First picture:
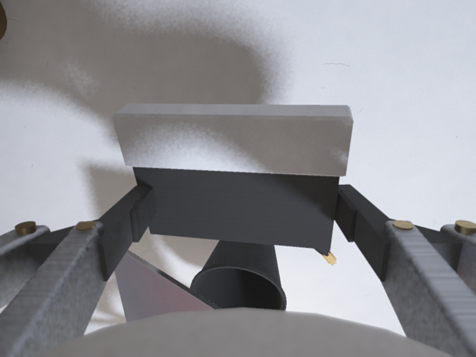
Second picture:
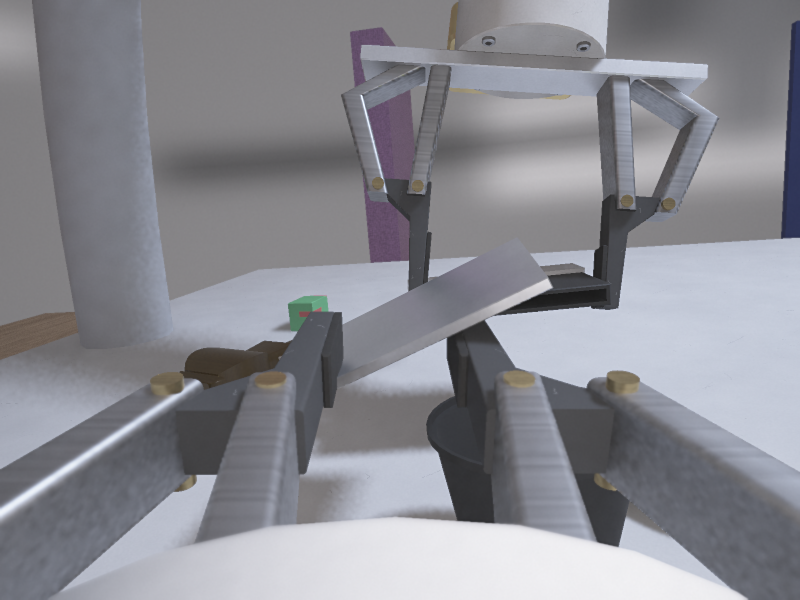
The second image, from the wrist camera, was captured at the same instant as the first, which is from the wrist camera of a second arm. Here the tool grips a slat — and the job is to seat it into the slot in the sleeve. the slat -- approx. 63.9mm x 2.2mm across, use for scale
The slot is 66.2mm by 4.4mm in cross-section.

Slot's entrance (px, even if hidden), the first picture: (237, 235)
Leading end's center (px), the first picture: (163, 274)
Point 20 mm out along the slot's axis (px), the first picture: (240, 271)
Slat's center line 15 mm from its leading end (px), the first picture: (166, 297)
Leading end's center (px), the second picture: (428, 285)
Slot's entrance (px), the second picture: (511, 304)
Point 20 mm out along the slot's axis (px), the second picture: (522, 315)
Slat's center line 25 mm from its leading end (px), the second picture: (420, 300)
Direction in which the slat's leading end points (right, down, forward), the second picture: [0.14, -0.20, 0.97]
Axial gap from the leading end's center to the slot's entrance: 13.4 mm
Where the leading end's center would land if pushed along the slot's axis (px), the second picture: (426, 279)
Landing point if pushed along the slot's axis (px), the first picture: (157, 250)
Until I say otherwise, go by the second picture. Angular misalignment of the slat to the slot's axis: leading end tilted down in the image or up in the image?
Up
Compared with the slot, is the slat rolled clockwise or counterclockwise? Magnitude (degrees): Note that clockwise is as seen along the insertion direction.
22° counterclockwise
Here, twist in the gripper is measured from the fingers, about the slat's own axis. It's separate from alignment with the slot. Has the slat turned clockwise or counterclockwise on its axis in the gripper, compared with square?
Counterclockwise
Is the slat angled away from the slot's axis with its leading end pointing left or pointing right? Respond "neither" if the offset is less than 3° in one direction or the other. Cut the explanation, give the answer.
Right
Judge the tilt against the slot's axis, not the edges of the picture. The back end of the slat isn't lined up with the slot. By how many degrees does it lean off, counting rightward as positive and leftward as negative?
-7°
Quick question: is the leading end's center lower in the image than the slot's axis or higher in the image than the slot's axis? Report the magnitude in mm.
8.5 mm higher
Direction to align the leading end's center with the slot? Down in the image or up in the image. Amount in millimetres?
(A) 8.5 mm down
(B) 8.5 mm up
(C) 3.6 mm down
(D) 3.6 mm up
A
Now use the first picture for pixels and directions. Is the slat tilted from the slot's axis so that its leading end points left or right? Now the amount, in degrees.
6° right
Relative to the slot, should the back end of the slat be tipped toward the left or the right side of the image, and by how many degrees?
Toward the right side, 6 degrees
